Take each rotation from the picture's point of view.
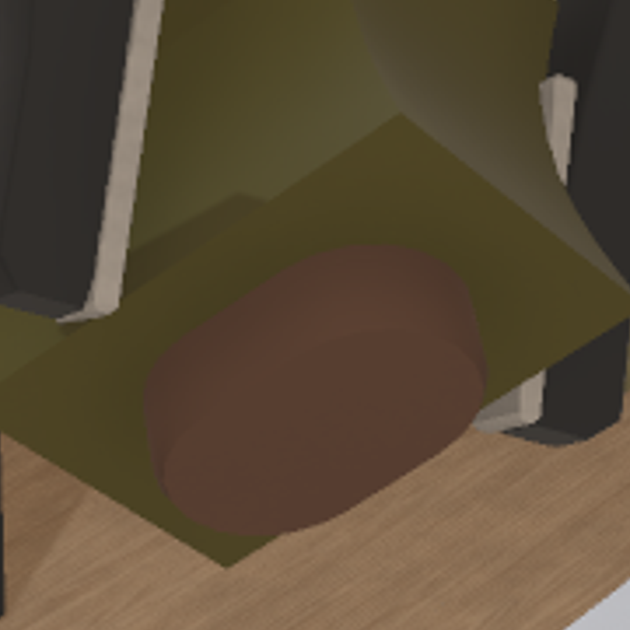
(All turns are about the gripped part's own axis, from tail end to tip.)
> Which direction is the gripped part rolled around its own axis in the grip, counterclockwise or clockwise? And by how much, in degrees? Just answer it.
Clockwise, 21 deg

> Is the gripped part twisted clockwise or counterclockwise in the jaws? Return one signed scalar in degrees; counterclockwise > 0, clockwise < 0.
-21
